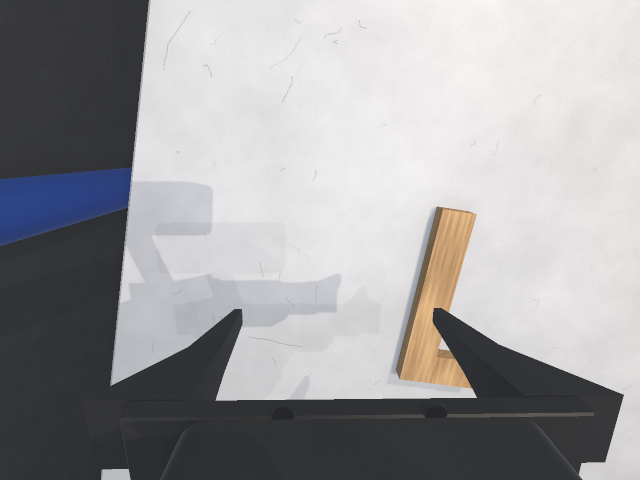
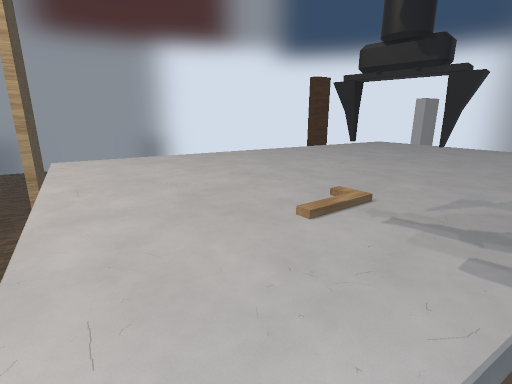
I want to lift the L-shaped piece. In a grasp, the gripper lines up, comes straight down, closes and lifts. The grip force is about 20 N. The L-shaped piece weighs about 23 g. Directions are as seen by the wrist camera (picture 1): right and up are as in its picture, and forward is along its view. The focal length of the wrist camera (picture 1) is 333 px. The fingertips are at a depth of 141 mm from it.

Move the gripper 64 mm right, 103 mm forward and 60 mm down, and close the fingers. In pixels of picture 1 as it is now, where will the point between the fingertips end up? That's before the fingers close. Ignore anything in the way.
(417, 365)

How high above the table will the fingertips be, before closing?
6 mm

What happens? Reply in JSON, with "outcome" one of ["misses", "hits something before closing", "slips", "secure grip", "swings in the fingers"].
{"outcome": "hits something before closing"}
